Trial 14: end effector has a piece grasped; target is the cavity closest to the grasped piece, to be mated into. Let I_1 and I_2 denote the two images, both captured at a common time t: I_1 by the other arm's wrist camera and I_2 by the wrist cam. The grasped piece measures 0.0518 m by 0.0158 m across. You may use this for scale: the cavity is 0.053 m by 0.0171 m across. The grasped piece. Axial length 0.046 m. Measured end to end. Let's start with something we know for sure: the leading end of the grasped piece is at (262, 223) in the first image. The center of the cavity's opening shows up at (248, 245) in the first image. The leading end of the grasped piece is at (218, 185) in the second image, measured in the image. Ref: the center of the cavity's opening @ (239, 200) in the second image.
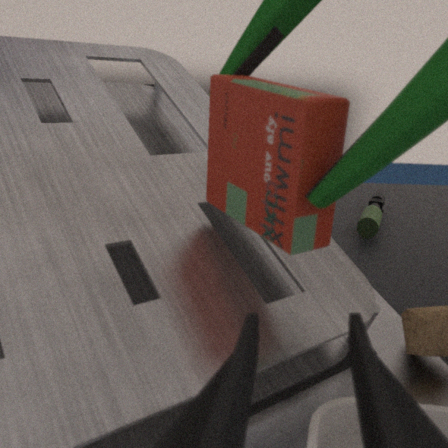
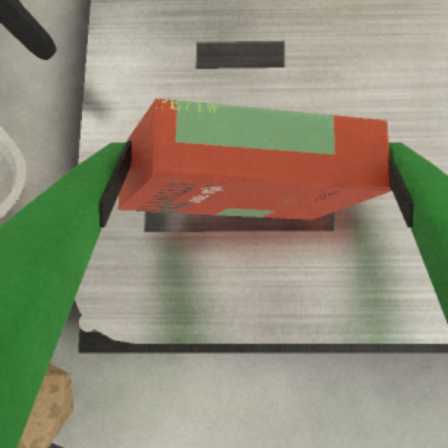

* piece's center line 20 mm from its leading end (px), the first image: (267, 167)
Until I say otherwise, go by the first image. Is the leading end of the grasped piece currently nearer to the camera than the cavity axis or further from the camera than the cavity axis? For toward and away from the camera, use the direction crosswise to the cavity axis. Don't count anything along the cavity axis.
nearer
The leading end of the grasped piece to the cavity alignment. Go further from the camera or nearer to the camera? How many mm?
4 mm further
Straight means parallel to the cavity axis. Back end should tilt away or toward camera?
toward
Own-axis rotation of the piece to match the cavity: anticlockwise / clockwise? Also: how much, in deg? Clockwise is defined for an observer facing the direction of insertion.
0°
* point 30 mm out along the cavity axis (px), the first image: (271, 181)
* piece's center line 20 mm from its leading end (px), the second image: (241, 170)
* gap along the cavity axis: 15 mm
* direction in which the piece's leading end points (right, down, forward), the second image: [-0.32, 0.30, 0.90]
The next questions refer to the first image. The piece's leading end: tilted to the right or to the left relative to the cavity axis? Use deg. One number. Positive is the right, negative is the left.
14
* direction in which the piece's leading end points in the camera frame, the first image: [-0.11, 0.93, 0.36]
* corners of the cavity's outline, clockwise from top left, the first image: (197, 203), (234, 197), (305, 291), (265, 304)
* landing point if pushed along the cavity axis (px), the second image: (223, 195)
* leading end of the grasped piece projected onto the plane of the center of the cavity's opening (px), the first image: (251, 254)
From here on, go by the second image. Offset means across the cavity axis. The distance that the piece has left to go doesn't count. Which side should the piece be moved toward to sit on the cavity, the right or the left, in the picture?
right
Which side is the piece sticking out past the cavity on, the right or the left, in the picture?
left
